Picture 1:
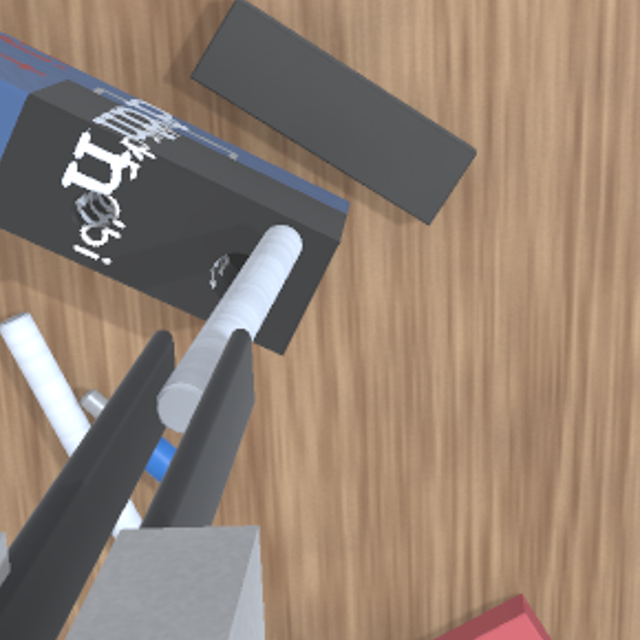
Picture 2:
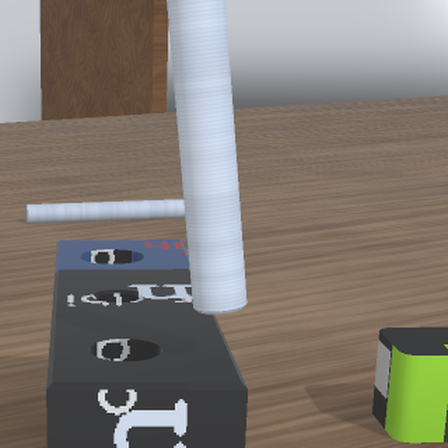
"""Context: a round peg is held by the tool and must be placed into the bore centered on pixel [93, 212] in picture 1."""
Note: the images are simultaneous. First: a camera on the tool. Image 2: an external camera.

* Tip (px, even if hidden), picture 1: (282, 242)
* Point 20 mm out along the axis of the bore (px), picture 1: (66, 234)
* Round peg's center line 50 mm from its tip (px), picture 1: (225, 338)
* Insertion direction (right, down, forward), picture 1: [-0.07, -0.28, 0.96]
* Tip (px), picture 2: (220, 308)
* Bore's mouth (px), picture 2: (117, 295)
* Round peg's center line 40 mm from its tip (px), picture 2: (199, 51)
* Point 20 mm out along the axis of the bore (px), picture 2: (118, 195)
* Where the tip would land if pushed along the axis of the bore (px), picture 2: (218, 359)
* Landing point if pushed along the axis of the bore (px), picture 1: (287, 232)

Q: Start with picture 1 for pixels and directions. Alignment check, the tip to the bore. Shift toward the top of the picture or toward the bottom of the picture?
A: Up

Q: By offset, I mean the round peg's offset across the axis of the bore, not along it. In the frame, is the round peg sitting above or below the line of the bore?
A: Below

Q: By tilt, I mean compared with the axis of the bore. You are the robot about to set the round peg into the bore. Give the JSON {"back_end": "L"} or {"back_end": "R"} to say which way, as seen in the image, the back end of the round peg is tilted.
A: {"back_end": "L"}

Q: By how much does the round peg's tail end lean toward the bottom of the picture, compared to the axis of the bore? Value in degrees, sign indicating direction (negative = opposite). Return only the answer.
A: +4.4
